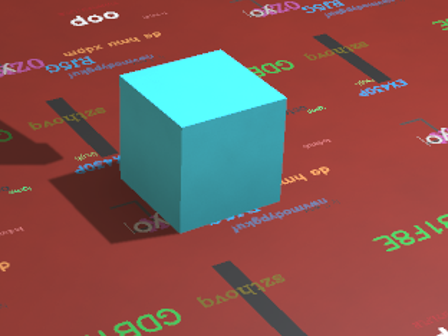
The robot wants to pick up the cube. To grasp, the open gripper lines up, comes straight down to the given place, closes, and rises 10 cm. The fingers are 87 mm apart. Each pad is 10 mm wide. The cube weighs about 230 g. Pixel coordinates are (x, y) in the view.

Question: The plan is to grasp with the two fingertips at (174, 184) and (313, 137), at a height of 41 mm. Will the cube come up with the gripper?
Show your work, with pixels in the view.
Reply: Way in: clear.
Between the pads: nothing. They close 5 mm to the side of it.
Answer: No
